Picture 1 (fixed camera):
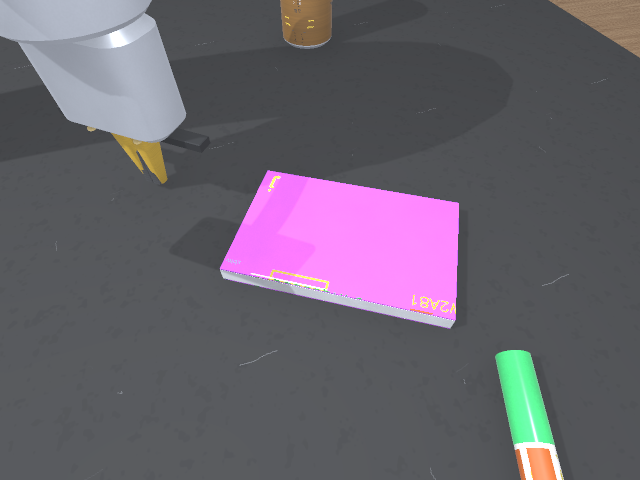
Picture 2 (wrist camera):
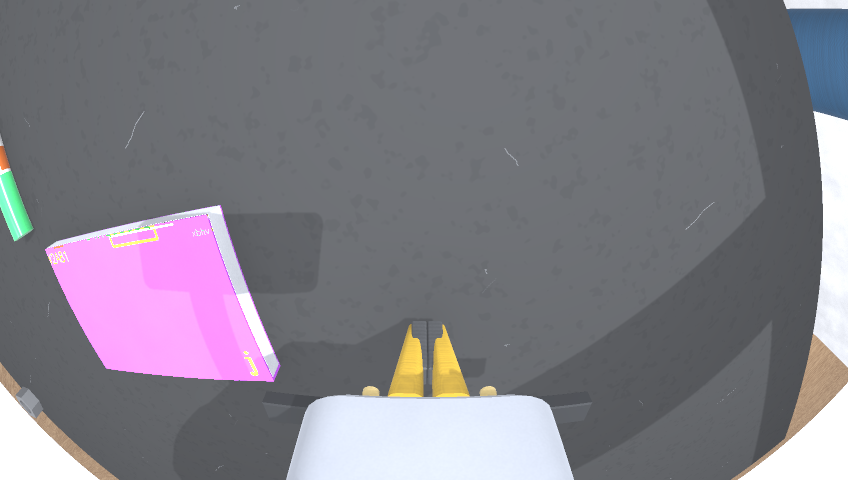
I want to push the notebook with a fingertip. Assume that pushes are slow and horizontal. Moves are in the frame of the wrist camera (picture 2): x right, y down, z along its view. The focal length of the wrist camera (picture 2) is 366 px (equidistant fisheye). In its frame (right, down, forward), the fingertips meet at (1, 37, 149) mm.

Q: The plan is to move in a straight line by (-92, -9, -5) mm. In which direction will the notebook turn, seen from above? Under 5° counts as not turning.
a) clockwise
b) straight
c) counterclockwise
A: b
